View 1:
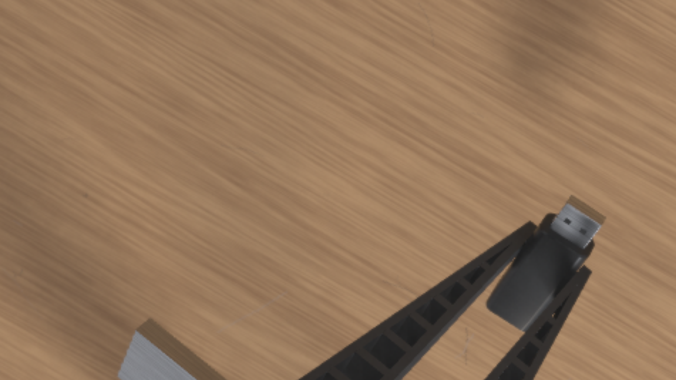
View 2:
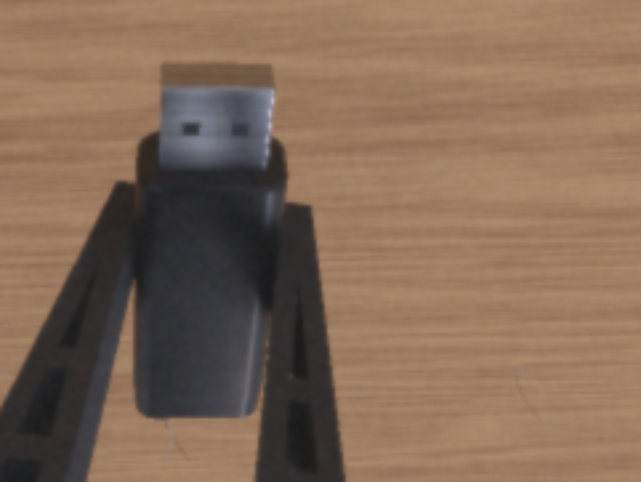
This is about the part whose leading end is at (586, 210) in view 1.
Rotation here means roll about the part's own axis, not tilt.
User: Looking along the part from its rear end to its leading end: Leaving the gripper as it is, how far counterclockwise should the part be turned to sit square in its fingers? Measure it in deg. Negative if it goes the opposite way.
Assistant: 9

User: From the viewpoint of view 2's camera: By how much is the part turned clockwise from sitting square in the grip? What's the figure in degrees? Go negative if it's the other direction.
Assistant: -9

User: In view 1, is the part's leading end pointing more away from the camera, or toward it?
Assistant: toward
